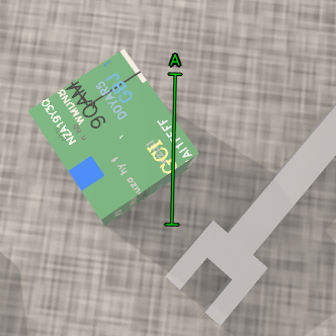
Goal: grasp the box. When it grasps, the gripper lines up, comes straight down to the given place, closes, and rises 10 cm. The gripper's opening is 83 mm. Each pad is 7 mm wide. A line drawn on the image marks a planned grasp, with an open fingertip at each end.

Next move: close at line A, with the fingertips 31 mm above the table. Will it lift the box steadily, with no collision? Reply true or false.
false
